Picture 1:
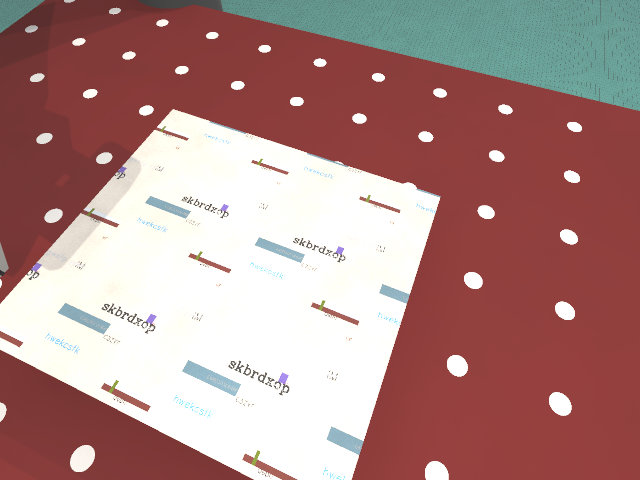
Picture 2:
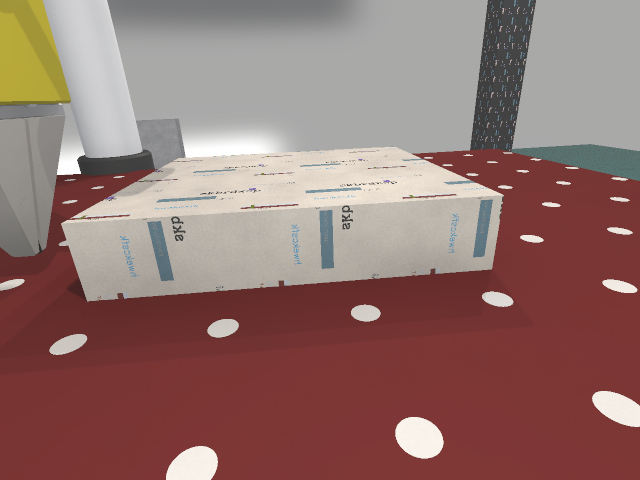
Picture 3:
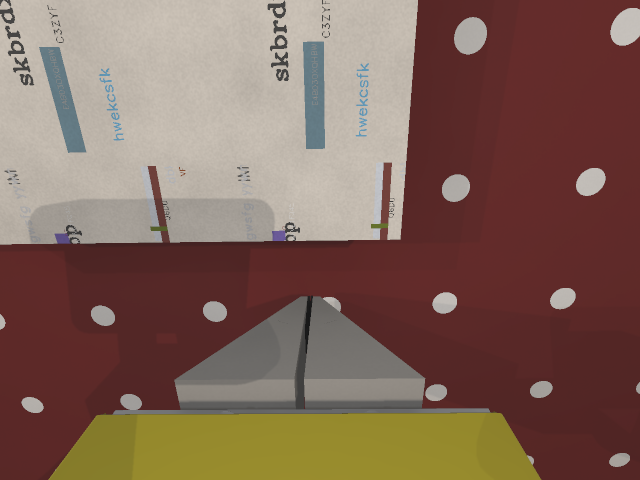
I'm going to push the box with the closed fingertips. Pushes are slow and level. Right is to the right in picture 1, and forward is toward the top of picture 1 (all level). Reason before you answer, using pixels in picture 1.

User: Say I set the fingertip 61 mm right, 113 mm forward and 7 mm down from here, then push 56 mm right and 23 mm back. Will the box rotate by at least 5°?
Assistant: Center of mass: (238, 272)
Path: (147, 141) to (216, 165)
Looking along the push, its line passes 74 mm left of the center of mass.
Pushing on the left turns it clockwise.
Answer: Yes.
